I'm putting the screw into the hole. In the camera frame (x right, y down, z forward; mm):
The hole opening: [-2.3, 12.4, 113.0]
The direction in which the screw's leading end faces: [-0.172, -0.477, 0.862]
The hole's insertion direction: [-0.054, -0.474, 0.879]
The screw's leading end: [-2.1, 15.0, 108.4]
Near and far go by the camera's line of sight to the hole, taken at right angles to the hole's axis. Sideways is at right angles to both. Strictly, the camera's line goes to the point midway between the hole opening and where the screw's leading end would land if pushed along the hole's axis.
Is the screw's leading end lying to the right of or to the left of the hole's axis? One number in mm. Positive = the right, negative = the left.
-0.1

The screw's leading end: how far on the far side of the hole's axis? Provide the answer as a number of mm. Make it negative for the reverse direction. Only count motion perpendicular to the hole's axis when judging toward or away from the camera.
+0.2

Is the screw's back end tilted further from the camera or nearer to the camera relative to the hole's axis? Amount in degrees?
1° further

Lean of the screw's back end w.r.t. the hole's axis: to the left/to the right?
right
